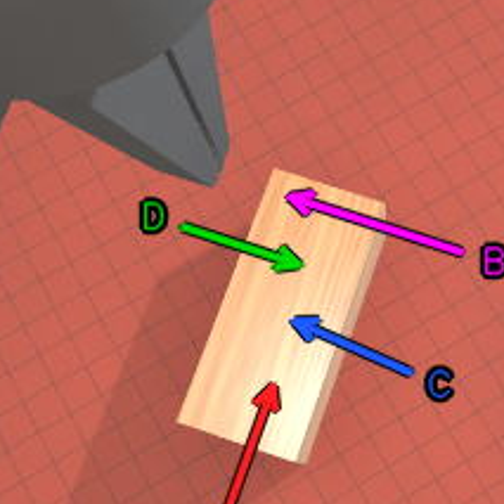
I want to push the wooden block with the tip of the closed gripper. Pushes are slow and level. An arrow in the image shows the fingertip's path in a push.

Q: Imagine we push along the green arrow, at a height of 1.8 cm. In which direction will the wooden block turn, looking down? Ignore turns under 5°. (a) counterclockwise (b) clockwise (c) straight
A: b
